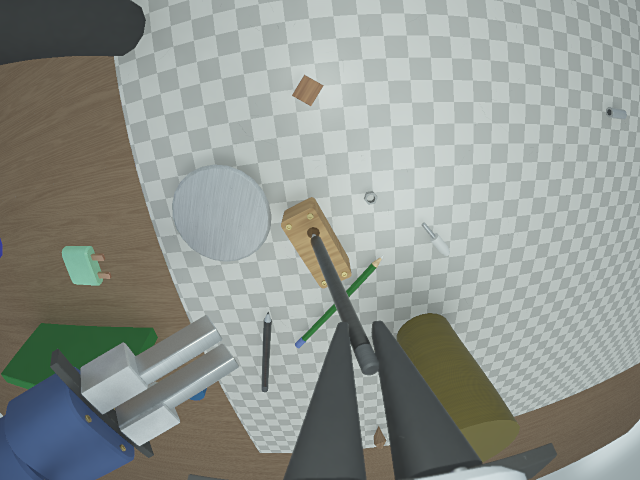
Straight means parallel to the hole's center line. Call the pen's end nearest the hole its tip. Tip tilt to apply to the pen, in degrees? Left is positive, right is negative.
-11°

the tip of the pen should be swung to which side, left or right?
right

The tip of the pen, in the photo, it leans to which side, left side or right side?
left
